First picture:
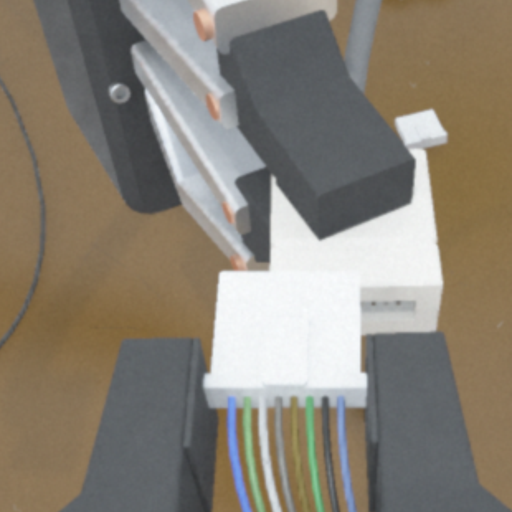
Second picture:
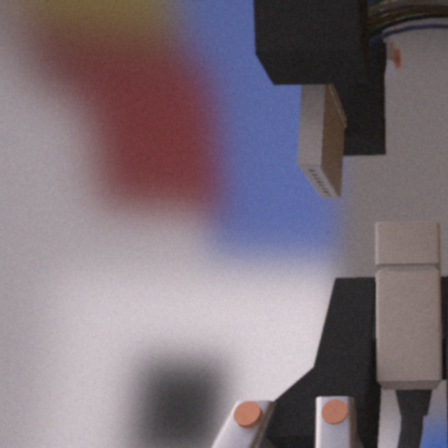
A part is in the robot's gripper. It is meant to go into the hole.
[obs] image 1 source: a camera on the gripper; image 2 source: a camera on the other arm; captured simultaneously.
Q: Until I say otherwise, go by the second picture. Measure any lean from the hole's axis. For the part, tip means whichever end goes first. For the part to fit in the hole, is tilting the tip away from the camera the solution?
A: No
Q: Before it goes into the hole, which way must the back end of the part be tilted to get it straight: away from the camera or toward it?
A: The back end must be tilted 3° away from the camera.
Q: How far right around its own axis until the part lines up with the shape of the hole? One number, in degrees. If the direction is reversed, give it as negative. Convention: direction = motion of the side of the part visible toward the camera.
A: -1
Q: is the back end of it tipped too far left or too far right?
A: right
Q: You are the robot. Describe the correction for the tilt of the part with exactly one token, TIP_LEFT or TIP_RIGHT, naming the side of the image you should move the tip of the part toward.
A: TIP_RIGHT
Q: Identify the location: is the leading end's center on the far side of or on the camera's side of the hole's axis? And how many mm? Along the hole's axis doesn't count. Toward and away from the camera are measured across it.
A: camera's side, 7.0 mm
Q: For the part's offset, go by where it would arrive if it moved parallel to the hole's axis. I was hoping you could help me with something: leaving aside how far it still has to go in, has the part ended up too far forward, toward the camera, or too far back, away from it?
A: forward
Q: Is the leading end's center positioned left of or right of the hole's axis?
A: left
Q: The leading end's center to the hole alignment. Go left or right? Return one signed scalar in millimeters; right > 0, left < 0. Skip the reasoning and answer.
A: 19.3
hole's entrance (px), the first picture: (356,311)
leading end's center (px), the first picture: (290,280)
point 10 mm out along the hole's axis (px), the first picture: (358,360)
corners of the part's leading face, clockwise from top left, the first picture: (220,270), (359,269), (358,290), (224,291)
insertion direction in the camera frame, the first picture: [-0.04, -0.84, 0.54]
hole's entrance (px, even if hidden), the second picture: (411,240)
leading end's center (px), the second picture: (320,183)
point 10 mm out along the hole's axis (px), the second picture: (411,196)
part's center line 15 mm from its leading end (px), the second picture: (324,113)
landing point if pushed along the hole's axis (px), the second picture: (320,228)
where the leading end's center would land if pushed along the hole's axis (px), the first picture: (290,232)
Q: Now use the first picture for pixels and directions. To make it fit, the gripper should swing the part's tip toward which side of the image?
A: Left
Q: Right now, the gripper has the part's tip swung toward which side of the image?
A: Right
